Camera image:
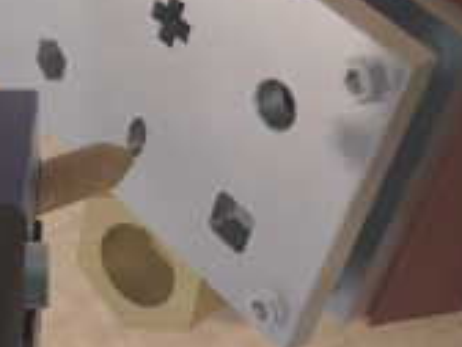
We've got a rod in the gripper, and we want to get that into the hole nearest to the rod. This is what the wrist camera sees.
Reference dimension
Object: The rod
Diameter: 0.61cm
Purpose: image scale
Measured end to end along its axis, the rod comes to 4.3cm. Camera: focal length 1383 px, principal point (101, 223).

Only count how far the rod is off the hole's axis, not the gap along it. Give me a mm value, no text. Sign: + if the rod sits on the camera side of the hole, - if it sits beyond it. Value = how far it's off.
-1.9
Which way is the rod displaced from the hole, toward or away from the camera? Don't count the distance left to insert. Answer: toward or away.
away
